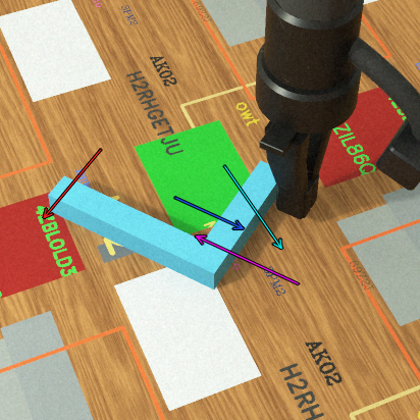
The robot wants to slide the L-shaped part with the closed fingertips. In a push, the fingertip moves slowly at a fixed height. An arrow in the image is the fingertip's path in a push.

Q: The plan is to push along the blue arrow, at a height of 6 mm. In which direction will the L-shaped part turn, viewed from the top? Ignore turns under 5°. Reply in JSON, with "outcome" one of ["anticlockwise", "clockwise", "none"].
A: {"outcome": "clockwise"}
